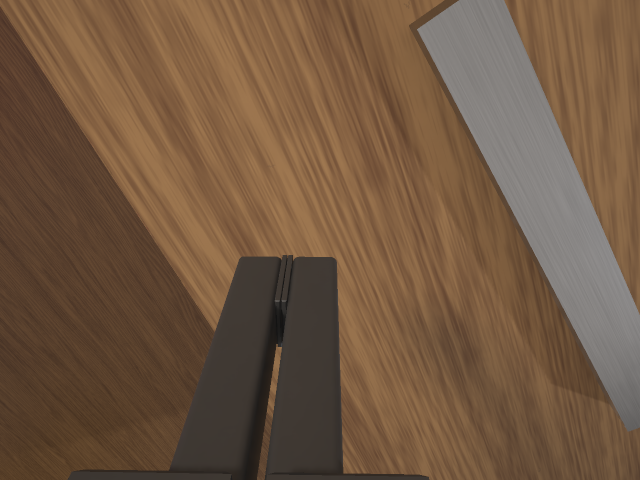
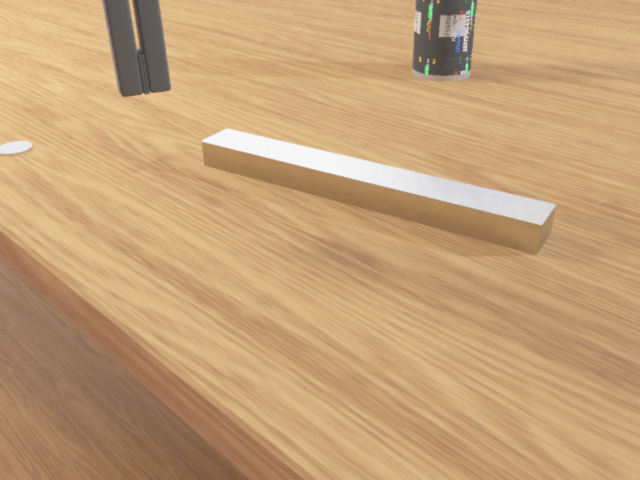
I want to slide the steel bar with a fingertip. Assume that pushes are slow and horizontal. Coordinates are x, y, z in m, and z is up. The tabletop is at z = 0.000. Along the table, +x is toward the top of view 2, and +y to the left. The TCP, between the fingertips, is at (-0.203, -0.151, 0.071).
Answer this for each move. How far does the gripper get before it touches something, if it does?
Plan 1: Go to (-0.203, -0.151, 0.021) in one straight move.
All the way
